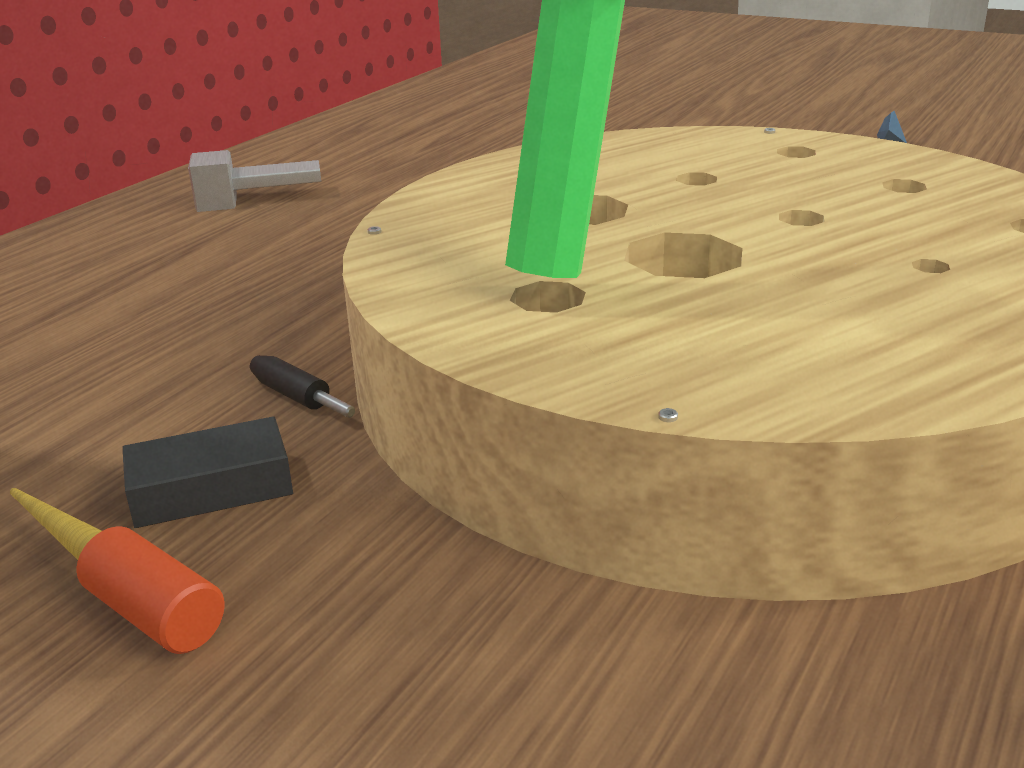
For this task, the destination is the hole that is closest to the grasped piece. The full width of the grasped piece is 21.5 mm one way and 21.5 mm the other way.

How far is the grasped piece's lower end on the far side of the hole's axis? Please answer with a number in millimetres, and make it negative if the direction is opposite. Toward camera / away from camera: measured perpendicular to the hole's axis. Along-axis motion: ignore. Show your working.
Bottom at [543, 269], hole at [547, 296]
Gap along the axis ≈ 9.2 mm
Pushed straight in, it lands at [543, 297]
Its miss has a component of 1.2 px nearer to the camera
Scale that way ≈ 1.39 px/mm
Offset = 1.2 / 1.39 = 0.9 mm
Final answer: -0.9

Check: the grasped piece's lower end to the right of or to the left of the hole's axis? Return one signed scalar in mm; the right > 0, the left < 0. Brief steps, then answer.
Bottom at [543, 269], hole at [547, 296]
Gap along the axis ≈ 9.2 mm
Pushed straight in, it lands at [543, 297]
Its miss has a component of 4.0 px to the left
Scale that way ≈ 3.33 px/mm
Offset = 4.0 / 3.33 = 1.2 mm
Final answer: -1.2

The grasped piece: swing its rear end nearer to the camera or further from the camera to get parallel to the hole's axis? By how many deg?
12 degrees nearer

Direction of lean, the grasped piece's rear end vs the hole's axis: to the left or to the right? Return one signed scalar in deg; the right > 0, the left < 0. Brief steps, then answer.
Bottom at [543, 269]
50 mm back along its center line: [569, 95]
If it were straight, that would be at [540, 99]
The difference has a component of 29.7 px to the right
At about 3.61 px/mm, that's 29.7 / 3.61 = 8.2 mm
Its rear end leans asin(8.2 / 50) = 9° that way, so its bottom points to the left
Final answer: 9
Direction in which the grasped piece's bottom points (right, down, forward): [-0.14, 0.95, 0.29]
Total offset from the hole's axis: 1.5 mm
